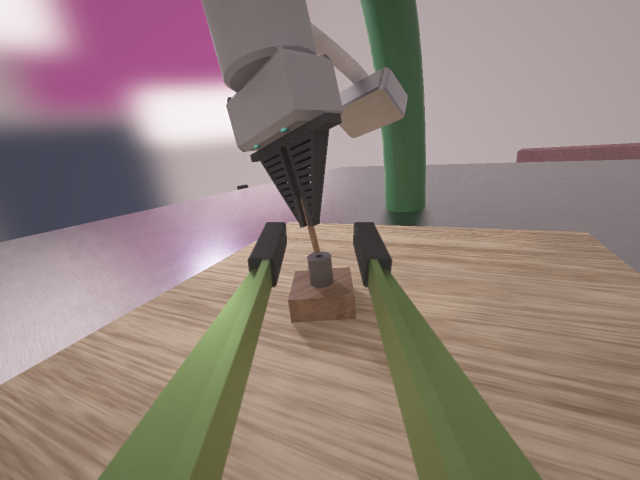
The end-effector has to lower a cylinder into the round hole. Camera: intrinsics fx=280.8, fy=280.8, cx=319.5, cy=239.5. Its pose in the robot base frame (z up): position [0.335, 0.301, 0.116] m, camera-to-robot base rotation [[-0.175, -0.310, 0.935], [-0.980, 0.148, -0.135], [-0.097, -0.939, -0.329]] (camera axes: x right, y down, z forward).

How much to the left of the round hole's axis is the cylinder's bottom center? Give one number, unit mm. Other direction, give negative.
1

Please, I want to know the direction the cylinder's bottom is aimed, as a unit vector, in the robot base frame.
[-0.19, -0.11, -0.98]

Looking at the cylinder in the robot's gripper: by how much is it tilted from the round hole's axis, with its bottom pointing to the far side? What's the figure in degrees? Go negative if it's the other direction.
-10

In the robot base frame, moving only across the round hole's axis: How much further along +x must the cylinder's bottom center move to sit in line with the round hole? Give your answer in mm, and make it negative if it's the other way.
-2

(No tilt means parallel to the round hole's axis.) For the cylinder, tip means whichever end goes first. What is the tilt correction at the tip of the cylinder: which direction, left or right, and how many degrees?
Left, 8°

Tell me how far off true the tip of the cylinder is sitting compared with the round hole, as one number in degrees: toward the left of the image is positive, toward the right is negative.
-8°

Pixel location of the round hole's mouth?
[319, 256]

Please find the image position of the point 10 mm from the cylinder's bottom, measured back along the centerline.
[313, 239]

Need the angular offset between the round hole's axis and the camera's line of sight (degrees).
68

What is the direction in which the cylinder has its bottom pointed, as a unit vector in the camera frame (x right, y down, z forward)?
[0.23, 0.96, 0.15]

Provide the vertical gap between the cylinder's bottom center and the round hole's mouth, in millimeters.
2

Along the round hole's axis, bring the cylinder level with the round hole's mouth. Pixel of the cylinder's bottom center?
[317, 254]
